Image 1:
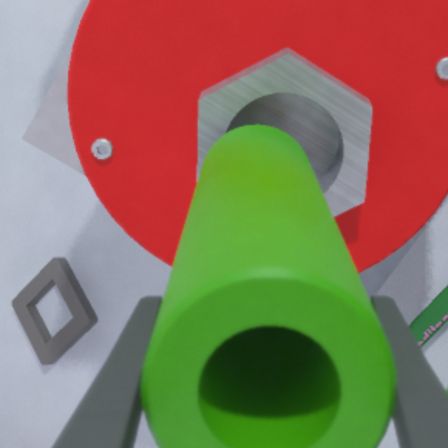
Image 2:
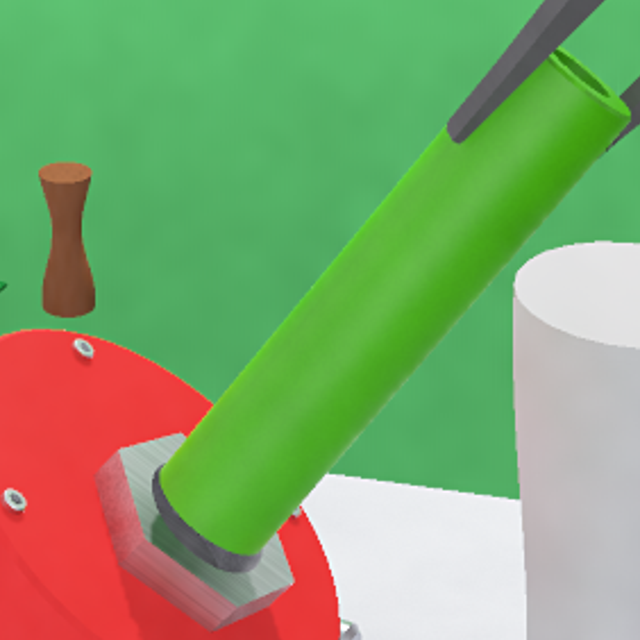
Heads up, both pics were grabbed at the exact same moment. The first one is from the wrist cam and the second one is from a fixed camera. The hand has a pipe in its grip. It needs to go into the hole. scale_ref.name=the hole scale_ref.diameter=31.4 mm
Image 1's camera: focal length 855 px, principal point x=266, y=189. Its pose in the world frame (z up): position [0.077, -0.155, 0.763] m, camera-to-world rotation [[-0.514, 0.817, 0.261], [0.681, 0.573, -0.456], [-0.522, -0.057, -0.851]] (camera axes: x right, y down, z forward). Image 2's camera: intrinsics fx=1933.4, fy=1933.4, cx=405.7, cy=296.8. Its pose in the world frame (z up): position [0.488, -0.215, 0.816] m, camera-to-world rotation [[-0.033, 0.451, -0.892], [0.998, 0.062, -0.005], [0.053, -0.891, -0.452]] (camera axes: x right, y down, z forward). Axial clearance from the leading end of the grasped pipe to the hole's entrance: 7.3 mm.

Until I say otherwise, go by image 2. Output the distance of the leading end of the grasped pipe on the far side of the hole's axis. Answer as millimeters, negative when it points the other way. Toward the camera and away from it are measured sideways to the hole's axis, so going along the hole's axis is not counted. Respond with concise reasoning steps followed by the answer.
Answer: Image 2: tip at x=212, y=508, hole at x=207, y=516
Image 1: tip at x=256, y=180, hole at x=283, y=152
Let g be the gap along the axis, d the offset away from image 2's camera, and s the offset downward in image 2
s ≈ -0.6 mm
In image 2 it looks 1.9 mm out along the axis: 0.86 g + 0.51 d = 1.9
In image 1 it looks -7.2 mm across the axis (right is positive): 0.79 d + 0.61 s = -7.2
Solving: g = 7.3 mm, d = -8.7 mm
=> -8.7

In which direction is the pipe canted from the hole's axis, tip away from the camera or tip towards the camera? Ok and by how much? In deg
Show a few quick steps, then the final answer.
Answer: If it were straight, the pipe would be seen about 59° from end-on
It's seen about 66° from end-on
Its rear end leans 66 - 59 = 7° away from the camera, so its tip points towards the camera
=> towards, 7°
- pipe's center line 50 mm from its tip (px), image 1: x=259, y=228
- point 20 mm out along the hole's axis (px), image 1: x=284, y=176
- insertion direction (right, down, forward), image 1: [0.00, -0.33, 0.95]
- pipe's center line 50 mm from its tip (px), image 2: x=352, y=342
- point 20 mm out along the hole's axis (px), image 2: x=264, y=461
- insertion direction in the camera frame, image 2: [-0.66, 0.65, 0.38]
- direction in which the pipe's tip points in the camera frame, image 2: [-0.62, 0.73, 0.27]
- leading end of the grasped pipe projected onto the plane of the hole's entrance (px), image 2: x=191, y=528
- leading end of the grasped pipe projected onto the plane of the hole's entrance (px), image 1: x=256, y=171
